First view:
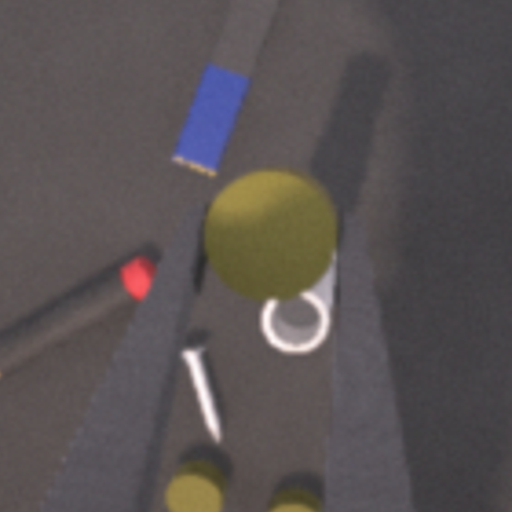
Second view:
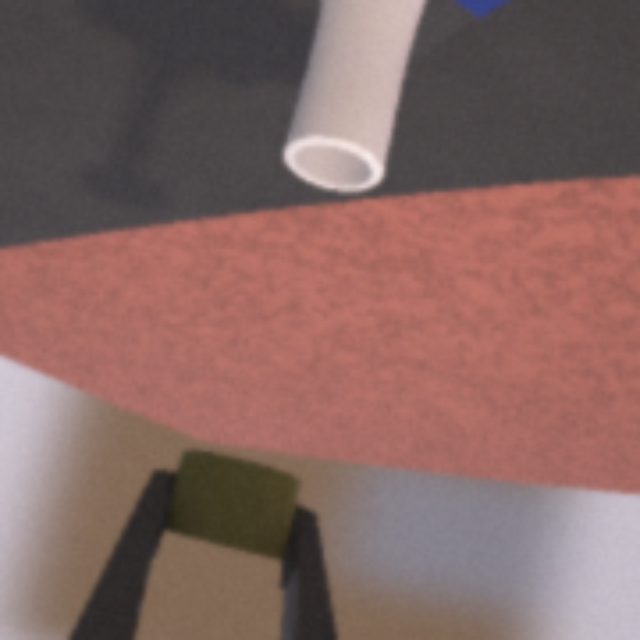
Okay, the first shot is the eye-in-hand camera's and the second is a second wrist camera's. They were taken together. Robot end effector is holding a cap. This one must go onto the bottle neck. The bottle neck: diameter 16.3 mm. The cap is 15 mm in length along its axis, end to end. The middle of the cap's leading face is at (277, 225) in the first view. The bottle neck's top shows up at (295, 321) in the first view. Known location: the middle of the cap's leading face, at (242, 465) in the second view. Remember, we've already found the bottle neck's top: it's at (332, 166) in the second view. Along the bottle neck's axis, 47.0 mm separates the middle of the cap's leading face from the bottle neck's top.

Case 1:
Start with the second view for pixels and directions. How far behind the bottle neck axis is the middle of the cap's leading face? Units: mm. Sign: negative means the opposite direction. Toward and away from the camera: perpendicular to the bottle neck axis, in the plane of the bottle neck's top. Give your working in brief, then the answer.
The second view: leading end at (242, 465), bottle neck at (332, 166)
The first view: leading end at (277, 225), bottle neck at (295, 321)
Let g be the gap along the axis, d the offset away from the second view's camera, and s the offset to the right in the second view
s ≈ -2.4 mm
In the second view it looks 56.0 mm out along the axis: 0.88 g + 0.48 d + 0.01 s = 56.0
In the first view it looks -16.5 mm out along the axis: 0.26 g - 0.91 d + 0.32 s = -16.5
Solving: g = 46.9 mm, d = 30.7 mm
Answer: 30.7
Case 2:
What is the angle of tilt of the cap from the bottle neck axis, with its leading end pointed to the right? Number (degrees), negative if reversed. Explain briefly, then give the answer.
Leading end at (242, 465)
10 mm back along its center line: (228, 518)
If it were straight, that would be at (228, 518)
The difference has a component of 0.0 px to the right
At about 5.5 px/mm, that's 0.0 / 5.5 = 0.0 mm
Its rear end leans asin(0.0 / 10) = 0° that way
Answer: 0
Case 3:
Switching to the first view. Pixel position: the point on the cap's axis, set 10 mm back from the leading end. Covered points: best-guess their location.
(272, 233)
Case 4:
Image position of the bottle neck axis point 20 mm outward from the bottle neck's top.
(289, 343)
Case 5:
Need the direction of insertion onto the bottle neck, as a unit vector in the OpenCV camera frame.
[0.07, 0.05, 1.00]
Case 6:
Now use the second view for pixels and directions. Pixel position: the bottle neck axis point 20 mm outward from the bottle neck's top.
(305, 277)
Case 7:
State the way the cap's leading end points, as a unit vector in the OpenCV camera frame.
[0.25, -0.94, 0.24]
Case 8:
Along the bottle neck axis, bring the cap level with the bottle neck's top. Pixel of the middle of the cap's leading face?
(301, 234)
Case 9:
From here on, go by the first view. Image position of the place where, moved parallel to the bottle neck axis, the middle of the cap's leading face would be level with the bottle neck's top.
(295, 199)
